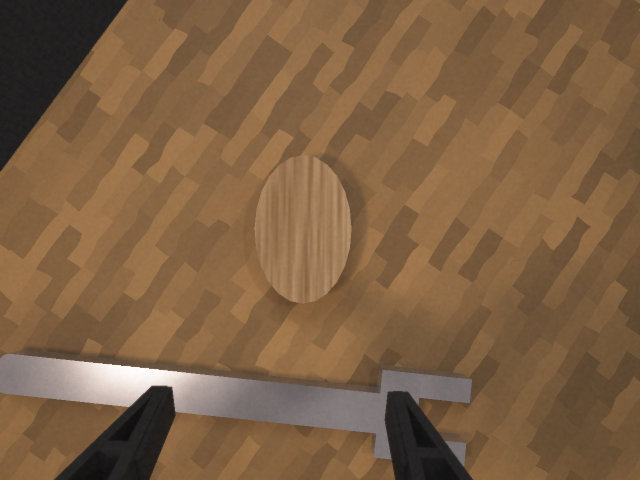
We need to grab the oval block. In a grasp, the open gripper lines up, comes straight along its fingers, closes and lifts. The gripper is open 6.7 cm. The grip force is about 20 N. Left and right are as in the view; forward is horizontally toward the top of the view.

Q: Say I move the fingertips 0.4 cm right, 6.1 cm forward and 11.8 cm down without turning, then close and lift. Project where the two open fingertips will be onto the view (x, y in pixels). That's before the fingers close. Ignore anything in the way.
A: (247, 232) and (361, 235)

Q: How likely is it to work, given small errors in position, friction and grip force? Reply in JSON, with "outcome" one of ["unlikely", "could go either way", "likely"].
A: {"outcome": "likely"}

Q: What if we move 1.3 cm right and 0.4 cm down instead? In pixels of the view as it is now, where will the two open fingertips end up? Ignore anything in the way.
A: (218, 397) and (424, 401)

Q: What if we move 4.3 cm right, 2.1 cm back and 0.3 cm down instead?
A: (310, 464) and (517, 468)

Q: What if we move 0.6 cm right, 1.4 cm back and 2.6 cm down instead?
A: (210, 416) and (390, 420)

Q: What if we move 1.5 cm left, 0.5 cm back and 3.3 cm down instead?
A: (162, 387) and (334, 391)
